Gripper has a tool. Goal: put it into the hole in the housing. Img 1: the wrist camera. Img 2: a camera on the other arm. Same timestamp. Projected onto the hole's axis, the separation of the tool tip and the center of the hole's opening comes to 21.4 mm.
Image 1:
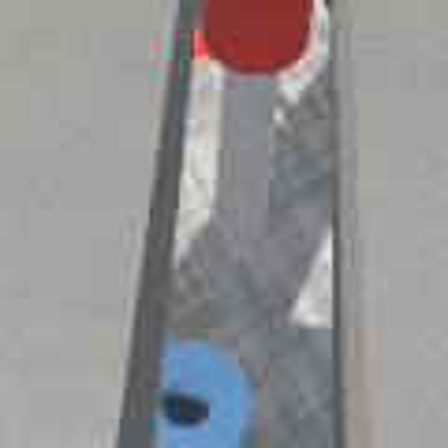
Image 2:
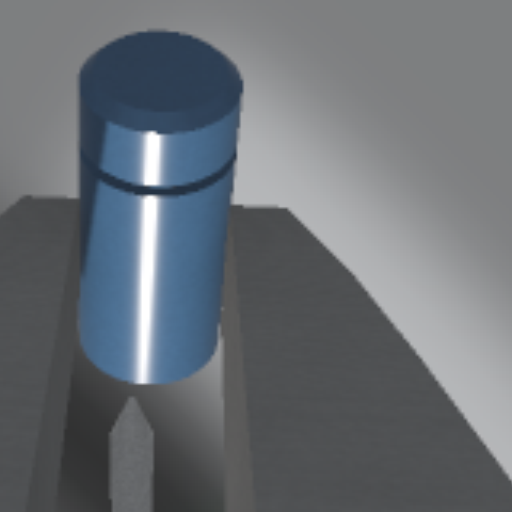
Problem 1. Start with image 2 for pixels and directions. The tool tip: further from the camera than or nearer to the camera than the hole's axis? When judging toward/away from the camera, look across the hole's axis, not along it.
Further
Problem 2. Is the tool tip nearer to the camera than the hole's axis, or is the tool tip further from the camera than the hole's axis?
Further
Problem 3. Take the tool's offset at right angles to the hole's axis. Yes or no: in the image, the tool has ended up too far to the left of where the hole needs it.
Yes
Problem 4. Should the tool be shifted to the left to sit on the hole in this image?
No
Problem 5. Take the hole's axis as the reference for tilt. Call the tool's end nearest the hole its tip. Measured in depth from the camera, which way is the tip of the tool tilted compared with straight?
Toward the camera
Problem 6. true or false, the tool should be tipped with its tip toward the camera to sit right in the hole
false
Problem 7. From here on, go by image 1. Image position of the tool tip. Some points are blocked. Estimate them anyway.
(235, 261)
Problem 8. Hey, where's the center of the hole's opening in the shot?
(185, 402)
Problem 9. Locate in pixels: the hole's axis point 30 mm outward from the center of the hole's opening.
(186, 280)
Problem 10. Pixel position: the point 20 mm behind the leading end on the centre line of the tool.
(244, 150)
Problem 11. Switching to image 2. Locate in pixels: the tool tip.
(131, 399)
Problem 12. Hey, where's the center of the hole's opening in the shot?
(149, 332)
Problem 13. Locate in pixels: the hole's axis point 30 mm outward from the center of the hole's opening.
(141, 497)
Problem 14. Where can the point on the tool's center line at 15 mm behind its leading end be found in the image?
(131, 464)
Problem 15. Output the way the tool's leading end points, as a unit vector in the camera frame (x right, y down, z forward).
[0.01, -0.62, -0.78]
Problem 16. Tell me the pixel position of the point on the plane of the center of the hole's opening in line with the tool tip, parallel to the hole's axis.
(136, 277)
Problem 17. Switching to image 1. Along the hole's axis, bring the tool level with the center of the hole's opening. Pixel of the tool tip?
(231, 347)
